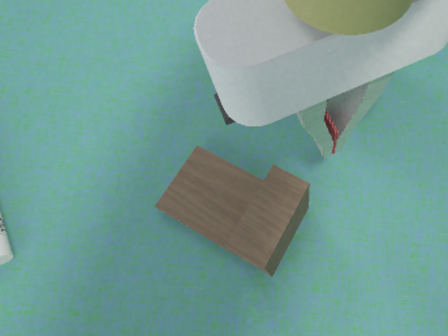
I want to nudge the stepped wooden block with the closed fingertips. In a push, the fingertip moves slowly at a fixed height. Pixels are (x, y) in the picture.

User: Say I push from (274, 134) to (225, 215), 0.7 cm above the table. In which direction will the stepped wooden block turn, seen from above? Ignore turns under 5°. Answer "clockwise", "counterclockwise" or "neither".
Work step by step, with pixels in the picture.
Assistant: In the picture, it goes mostly down.
The center of mass is at (255, 215). Projected to the push's height, it's at (257, 220).
The push's line passes left of the center of mass.
Pushing down, left of the center of mass, turns it counterclockwise.
Answer: counterclockwise
